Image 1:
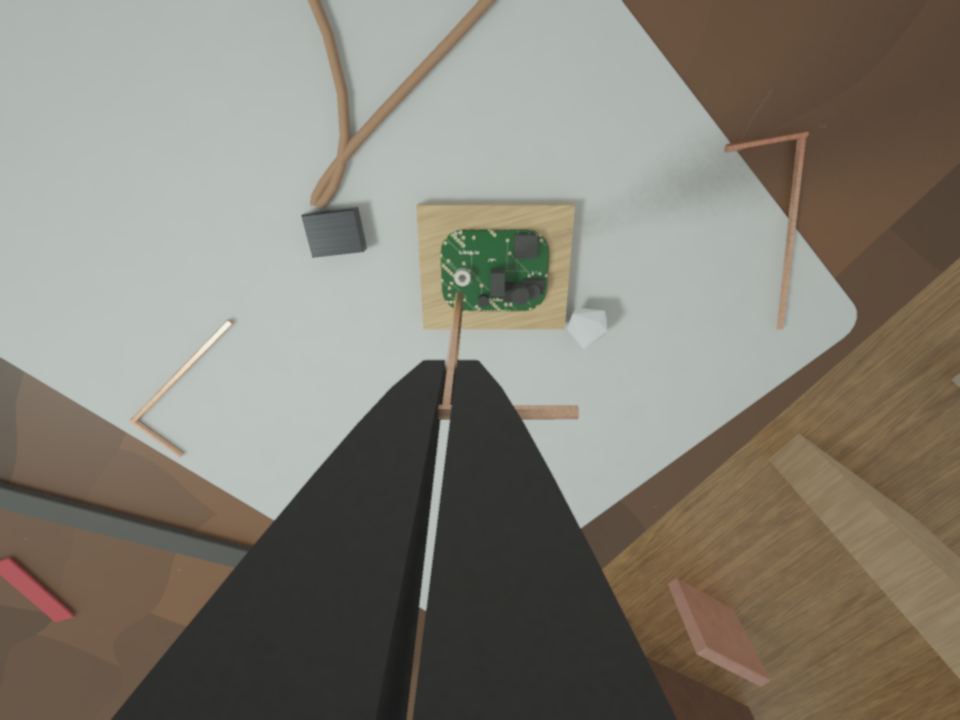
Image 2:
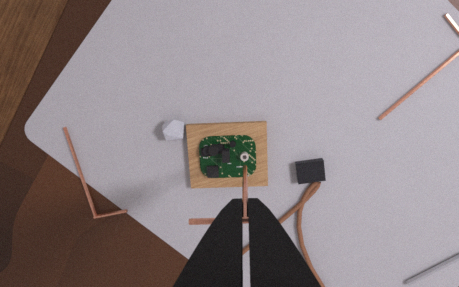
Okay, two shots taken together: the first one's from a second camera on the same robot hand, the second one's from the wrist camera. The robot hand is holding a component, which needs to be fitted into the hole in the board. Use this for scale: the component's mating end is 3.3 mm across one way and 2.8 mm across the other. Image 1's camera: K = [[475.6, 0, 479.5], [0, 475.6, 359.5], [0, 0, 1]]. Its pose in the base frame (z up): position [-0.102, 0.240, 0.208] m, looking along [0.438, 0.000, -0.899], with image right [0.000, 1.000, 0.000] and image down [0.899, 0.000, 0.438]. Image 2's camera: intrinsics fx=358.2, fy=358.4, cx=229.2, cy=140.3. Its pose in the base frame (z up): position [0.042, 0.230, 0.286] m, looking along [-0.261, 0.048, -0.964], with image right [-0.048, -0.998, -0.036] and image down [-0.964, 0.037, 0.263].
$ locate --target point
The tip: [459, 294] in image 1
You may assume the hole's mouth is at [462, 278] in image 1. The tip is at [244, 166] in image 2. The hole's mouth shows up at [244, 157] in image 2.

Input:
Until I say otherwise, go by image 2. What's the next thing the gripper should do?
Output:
It's lined up and straight, so guide it straight in.
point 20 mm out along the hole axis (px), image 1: [460, 293]
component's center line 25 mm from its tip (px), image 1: [457, 318]
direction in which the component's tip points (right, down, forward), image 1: [0.00, -0.44, 0.90]
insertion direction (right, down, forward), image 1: [0.00, -0.44, 0.90]
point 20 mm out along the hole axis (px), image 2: [244, 165]
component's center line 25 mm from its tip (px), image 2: [244, 178]
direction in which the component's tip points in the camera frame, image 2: [0.04, -0.26, 0.96]
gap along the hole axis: 21.7 mm
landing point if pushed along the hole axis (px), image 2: [244, 157]
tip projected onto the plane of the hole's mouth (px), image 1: [461, 278]
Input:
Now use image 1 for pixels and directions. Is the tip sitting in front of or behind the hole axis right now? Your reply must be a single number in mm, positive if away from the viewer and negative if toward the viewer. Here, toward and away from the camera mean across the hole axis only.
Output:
-0.1
